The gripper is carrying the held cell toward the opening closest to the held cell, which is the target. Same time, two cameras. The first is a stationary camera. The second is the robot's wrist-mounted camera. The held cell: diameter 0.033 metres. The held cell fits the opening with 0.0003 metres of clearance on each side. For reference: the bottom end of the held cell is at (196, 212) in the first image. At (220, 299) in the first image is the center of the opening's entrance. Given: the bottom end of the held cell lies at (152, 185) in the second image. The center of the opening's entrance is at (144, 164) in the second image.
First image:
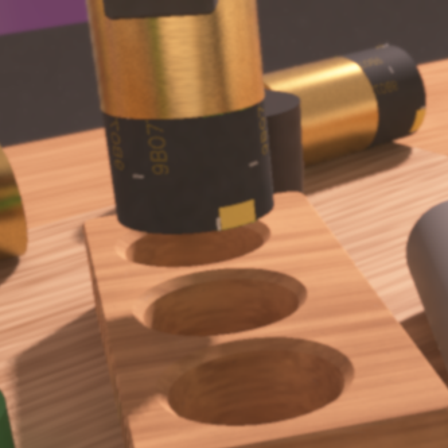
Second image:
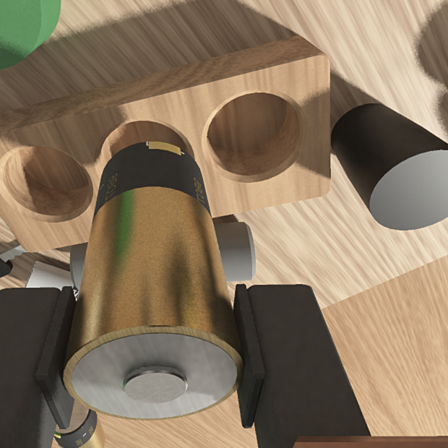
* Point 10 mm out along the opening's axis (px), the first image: (215, 256)
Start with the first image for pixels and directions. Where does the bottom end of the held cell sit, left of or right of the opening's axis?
Left
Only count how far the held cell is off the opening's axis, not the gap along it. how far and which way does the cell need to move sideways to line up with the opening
2.9 mm right
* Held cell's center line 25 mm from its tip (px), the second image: (153, 240)
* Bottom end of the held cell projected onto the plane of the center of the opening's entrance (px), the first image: (206, 294)
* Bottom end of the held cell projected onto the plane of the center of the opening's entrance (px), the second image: (154, 156)
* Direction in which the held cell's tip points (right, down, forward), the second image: [-0.05, -0.56, 0.83]
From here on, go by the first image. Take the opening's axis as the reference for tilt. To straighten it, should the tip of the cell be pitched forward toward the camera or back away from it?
The tip should be pitched back away from the camera.
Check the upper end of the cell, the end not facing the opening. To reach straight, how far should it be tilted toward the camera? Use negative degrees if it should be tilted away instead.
3°
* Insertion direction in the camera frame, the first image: [0.04, 0.90, 0.44]
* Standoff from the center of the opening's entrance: 18.8 mm
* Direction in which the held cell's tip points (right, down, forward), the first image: [0.04, 0.92, 0.39]
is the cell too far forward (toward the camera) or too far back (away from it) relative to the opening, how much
too far back, 4.1 mm
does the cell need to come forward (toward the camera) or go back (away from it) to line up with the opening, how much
forward, 4.1 mm
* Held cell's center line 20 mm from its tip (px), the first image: (185, 118)
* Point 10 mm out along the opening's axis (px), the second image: (143, 179)
